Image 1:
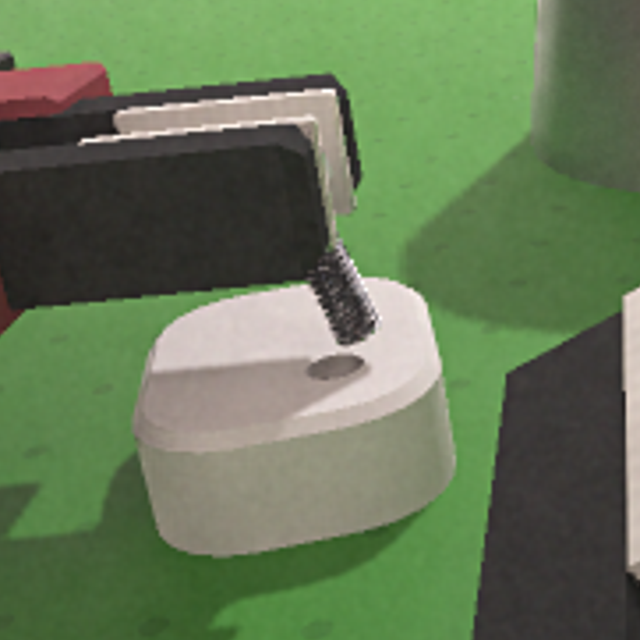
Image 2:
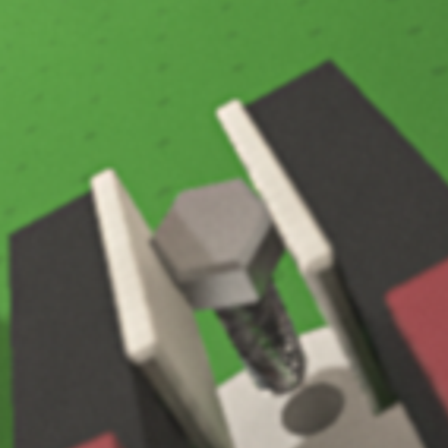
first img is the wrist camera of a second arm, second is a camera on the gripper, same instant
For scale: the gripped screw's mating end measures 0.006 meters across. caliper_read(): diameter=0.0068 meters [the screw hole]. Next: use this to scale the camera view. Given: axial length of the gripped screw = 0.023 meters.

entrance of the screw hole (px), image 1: [334, 366]
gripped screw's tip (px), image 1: [360, 333]
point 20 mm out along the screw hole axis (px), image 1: [304, 204]
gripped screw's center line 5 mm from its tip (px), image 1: [341, 296]
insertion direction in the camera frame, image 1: [0.10, 0.93, 0.35]
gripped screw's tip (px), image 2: [280, 370]
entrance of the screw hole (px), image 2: [312, 408]
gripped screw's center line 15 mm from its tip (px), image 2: [237, 283]
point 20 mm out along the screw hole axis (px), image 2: [232, 259]
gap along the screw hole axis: 0.34 cm
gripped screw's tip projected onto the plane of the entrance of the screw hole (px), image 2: [292, 392]
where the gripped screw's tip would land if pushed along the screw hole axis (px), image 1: [364, 359]

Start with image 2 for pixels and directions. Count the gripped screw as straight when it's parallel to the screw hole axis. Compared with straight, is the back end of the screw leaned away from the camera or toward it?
Toward the camera

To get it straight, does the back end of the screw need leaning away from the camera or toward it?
Away from the camera

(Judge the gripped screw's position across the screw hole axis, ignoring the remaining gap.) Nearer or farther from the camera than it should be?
farther

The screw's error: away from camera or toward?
Away from the camera.
